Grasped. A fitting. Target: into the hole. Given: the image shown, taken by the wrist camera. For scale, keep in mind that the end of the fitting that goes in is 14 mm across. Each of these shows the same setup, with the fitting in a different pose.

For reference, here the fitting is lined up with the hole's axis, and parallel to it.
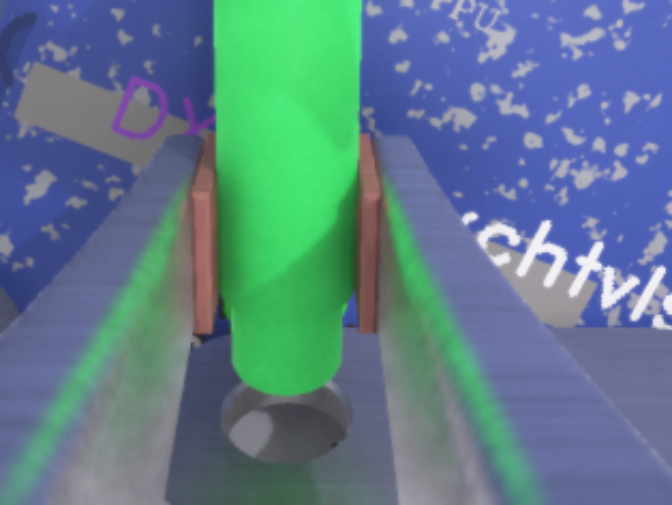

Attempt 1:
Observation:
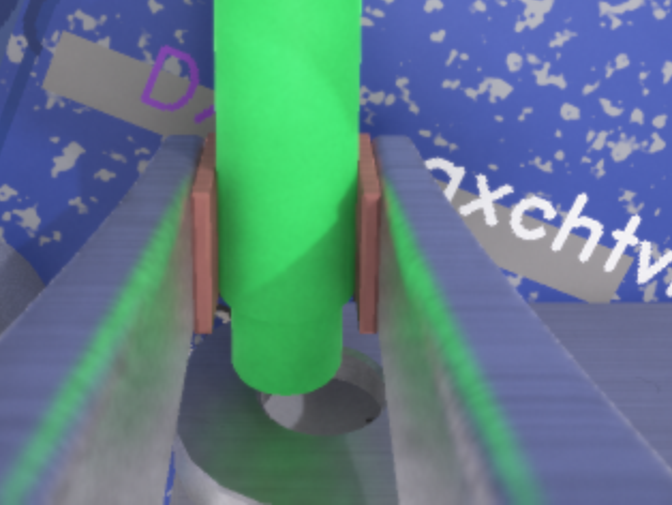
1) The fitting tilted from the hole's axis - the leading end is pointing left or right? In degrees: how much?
0°

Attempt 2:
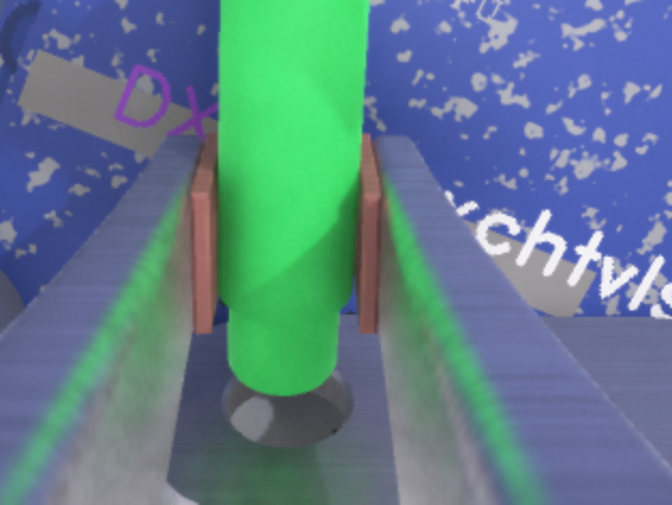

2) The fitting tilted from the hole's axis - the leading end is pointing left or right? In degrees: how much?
1° left

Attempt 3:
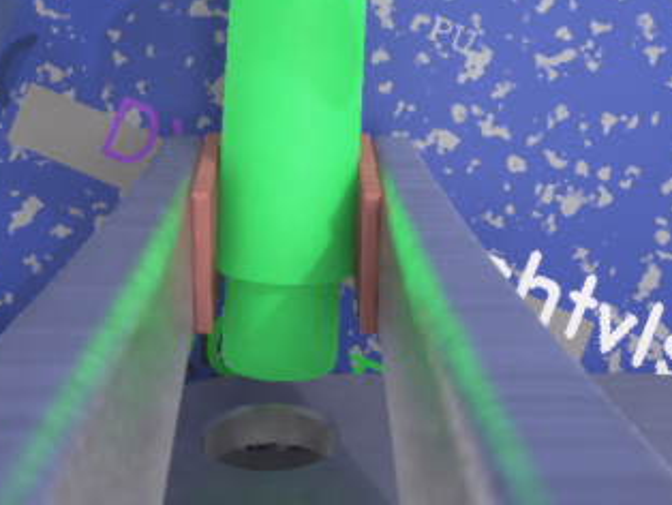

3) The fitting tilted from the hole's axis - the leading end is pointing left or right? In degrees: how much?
3° left

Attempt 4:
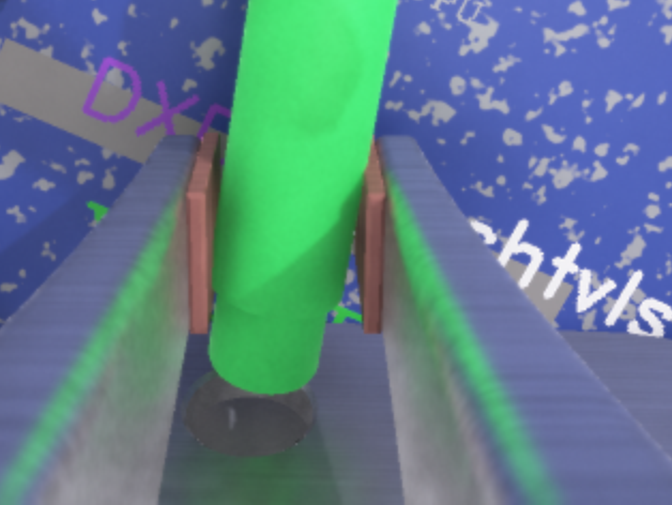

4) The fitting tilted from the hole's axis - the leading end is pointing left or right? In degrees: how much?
7° left

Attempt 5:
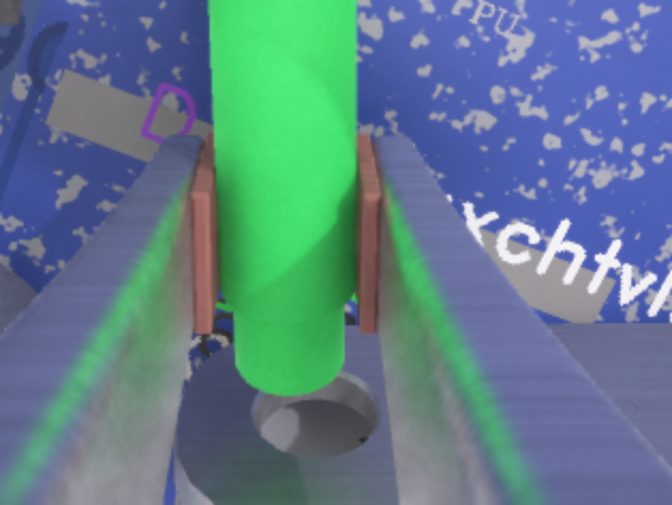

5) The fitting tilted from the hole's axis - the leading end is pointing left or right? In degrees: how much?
1° right

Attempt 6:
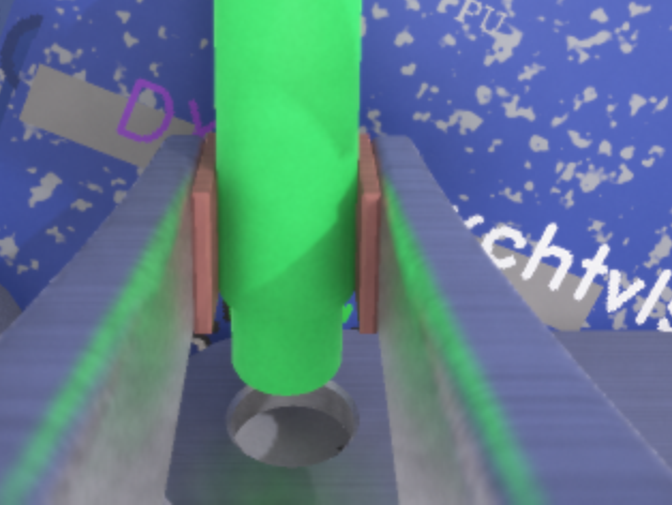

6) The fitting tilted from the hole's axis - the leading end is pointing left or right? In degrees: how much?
0°

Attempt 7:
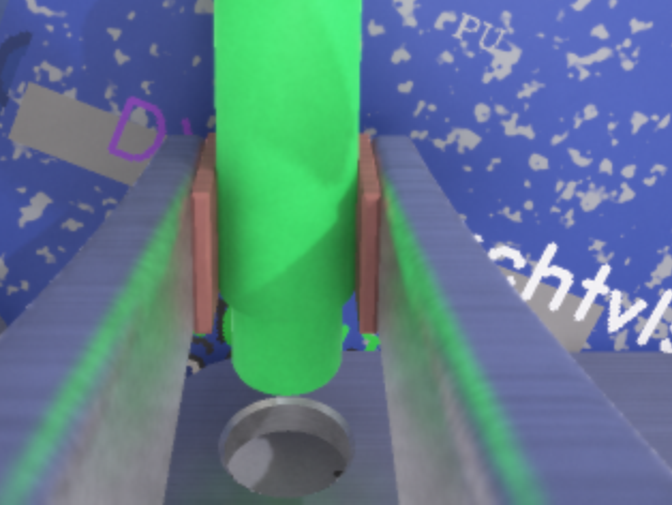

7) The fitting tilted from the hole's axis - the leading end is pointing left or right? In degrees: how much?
0°
